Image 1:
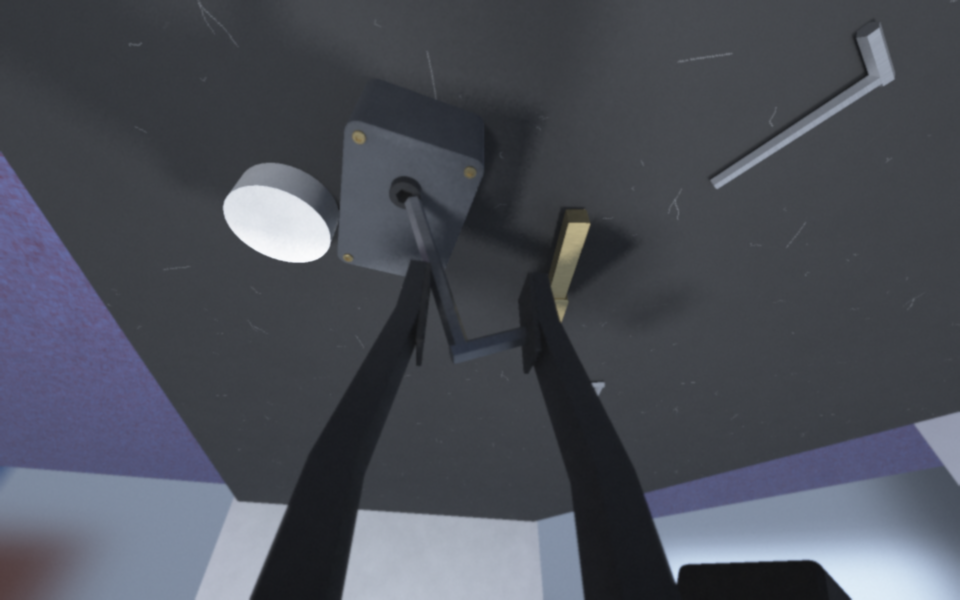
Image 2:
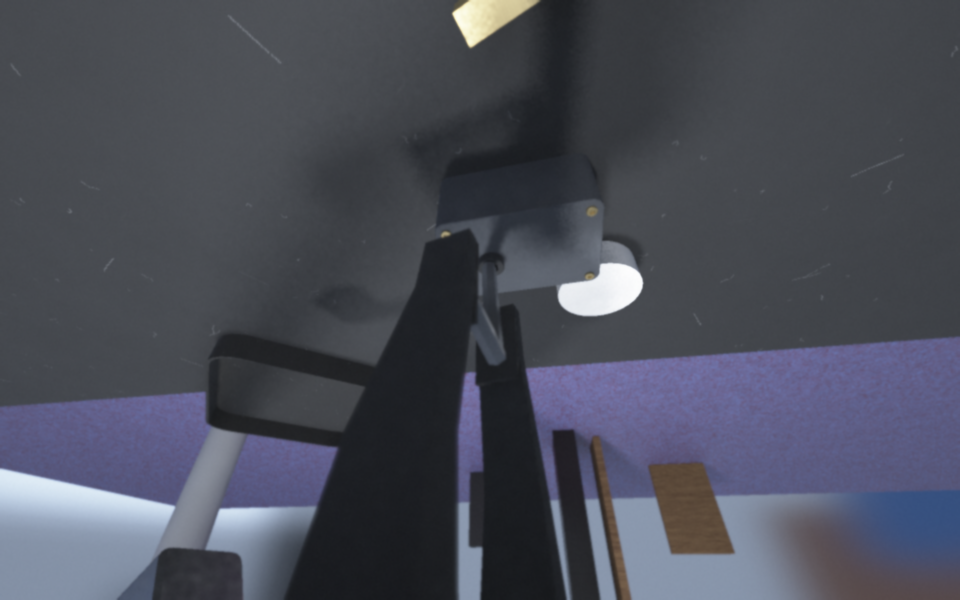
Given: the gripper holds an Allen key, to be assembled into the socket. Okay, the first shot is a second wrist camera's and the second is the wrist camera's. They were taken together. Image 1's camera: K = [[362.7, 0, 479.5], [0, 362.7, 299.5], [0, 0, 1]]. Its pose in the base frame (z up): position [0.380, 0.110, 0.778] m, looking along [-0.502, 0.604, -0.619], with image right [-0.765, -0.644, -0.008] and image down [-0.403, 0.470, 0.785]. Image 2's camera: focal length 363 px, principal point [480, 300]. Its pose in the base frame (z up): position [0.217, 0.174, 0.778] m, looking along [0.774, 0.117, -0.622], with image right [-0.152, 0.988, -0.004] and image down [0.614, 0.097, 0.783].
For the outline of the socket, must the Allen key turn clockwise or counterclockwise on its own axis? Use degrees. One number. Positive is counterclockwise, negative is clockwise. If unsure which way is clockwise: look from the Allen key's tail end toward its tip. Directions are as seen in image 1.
-11
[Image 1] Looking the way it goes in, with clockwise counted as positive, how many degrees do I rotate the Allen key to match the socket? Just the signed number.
+11
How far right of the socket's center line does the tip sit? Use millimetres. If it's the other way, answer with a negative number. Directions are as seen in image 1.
+3.4
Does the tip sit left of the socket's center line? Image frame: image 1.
No
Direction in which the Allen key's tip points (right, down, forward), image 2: [0.00, -0.49, 0.87]
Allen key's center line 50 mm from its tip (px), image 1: [447, 307]
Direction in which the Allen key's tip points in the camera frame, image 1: [-0.32, -0.85, 0.42]
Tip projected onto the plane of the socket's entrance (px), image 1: [413, 198]
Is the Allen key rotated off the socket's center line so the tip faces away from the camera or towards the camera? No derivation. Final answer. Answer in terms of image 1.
Towards
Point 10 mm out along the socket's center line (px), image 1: [401, 212]
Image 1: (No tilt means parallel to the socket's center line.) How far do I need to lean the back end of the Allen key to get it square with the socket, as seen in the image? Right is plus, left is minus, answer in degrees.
-22°
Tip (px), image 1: [412, 201]
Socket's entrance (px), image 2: [491, 268]
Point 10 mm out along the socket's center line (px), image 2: [491, 283]
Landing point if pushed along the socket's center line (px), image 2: [488, 264]
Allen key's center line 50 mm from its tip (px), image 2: [491, 322]
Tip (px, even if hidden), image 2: [488, 267]
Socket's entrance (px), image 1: [404, 197]
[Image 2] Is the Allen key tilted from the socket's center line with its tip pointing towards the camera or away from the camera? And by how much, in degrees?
Away, 22°
